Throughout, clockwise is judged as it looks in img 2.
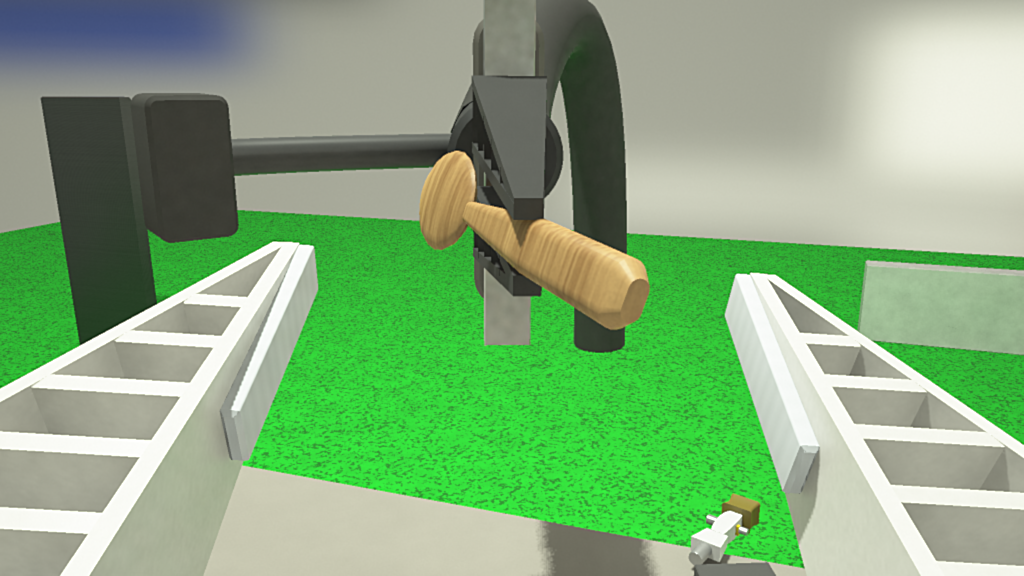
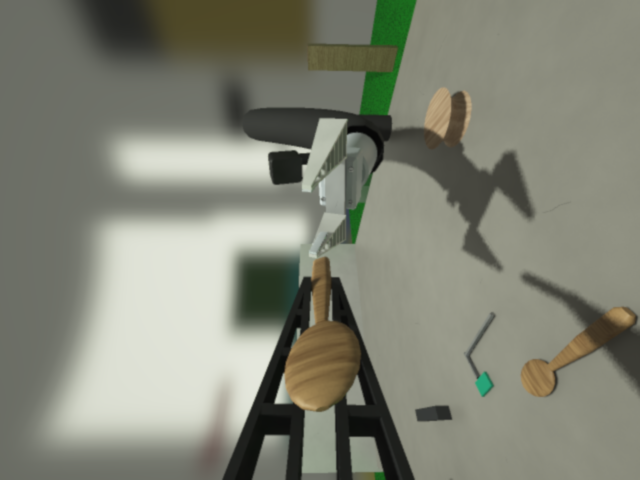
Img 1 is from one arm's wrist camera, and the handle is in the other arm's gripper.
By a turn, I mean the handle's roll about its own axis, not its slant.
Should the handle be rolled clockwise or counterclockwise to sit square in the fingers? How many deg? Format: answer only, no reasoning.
clockwise, 19°

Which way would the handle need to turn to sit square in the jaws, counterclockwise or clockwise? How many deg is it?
clockwise, 19°
